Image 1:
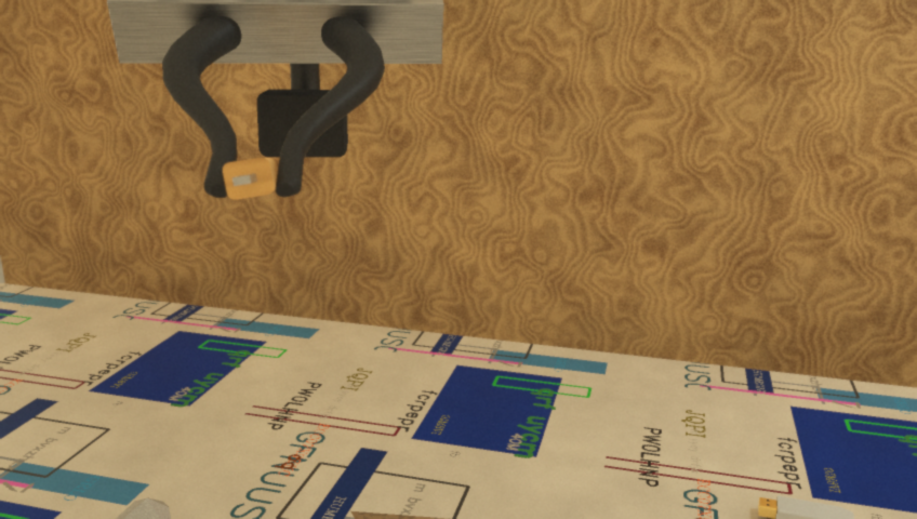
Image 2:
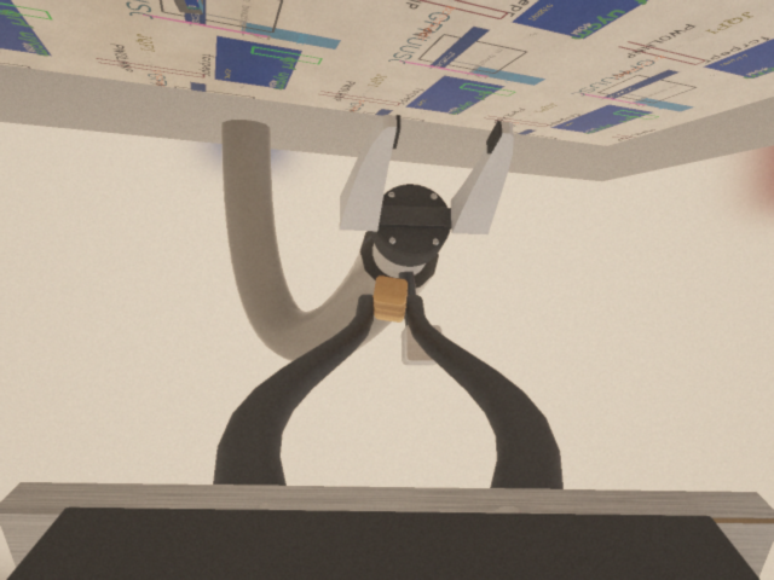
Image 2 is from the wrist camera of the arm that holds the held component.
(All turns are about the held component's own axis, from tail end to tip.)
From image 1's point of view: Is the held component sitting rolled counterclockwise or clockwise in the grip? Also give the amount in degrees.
8° counterclockwise
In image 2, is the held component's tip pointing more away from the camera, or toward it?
away
